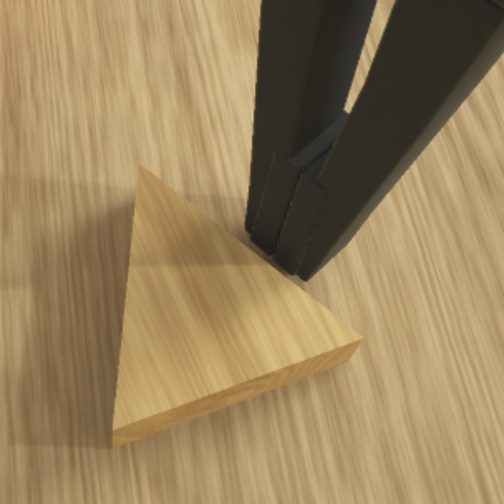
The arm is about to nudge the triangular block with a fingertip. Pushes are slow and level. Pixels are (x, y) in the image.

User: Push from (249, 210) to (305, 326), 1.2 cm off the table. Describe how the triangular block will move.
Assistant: It slides, and turns clockwise by about 15° (seen from above).

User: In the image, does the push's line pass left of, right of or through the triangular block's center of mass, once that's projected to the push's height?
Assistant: Right of it

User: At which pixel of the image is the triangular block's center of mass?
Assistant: (201, 316)
